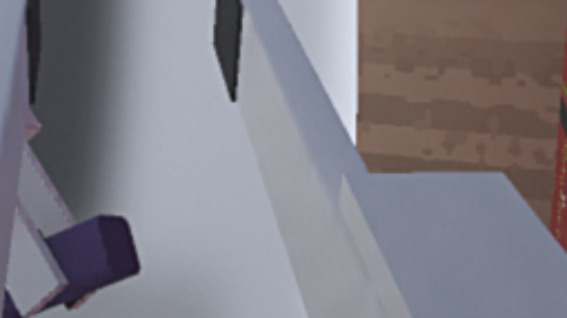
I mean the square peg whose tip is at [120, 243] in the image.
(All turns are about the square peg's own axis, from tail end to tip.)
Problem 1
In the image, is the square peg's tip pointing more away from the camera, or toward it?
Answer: Toward
